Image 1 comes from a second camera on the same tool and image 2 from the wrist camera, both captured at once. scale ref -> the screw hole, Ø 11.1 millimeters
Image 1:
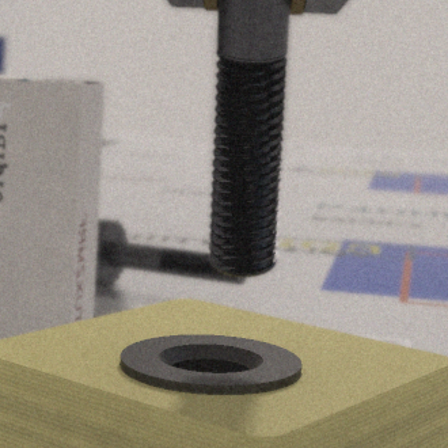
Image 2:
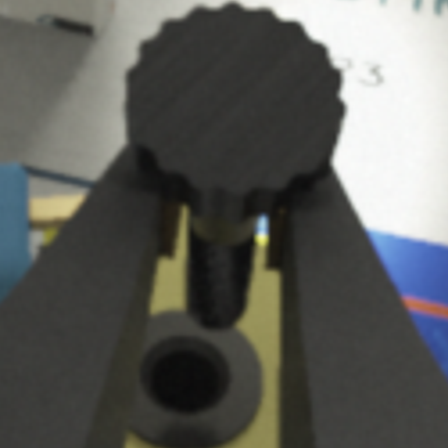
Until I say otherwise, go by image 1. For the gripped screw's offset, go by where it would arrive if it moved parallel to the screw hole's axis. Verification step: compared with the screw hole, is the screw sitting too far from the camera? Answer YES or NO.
YES

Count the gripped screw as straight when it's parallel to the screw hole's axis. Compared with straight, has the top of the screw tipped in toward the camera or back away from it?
It has tipped 18 degrees in toward the camera.

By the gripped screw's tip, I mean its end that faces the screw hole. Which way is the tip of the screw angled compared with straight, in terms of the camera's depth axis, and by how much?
Away from the camera, 18°

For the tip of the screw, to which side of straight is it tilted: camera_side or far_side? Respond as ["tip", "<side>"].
["tip", "far_side"]

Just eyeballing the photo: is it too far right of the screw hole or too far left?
It's too far right.

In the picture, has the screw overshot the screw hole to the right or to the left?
It has overshot to the right.
